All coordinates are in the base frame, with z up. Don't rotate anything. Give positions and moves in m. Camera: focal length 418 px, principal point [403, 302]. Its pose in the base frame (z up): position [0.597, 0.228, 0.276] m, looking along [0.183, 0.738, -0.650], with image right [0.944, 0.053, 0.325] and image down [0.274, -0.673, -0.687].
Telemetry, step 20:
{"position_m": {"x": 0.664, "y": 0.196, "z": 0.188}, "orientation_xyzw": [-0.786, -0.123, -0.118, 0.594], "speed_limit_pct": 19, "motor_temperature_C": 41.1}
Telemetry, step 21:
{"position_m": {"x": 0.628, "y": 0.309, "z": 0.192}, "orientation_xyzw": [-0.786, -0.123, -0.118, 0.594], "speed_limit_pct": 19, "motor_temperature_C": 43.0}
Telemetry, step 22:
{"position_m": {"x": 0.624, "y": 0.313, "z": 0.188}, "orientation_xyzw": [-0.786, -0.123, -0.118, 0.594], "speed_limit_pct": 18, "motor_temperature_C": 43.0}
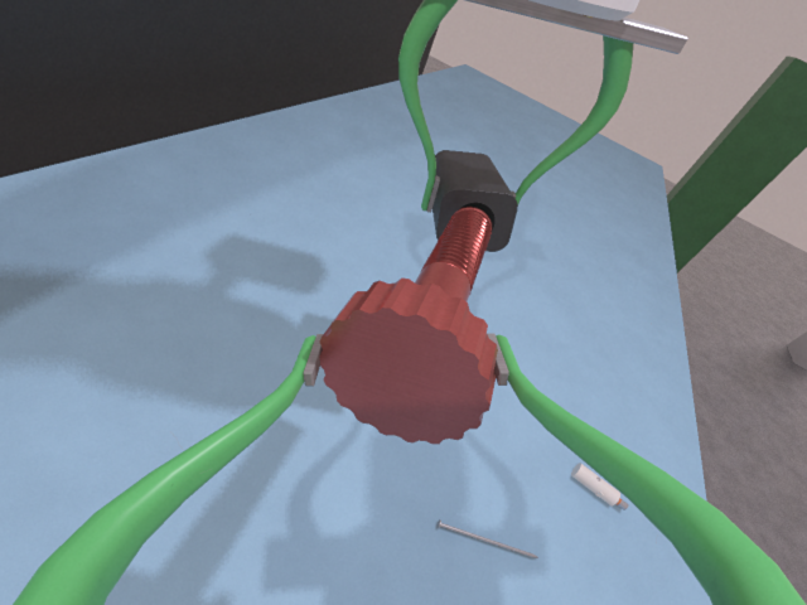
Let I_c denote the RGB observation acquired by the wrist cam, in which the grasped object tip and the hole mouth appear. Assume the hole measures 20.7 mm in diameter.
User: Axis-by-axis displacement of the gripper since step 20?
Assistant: {"x": -0.040, "y": 0.117, "z": 0.000}
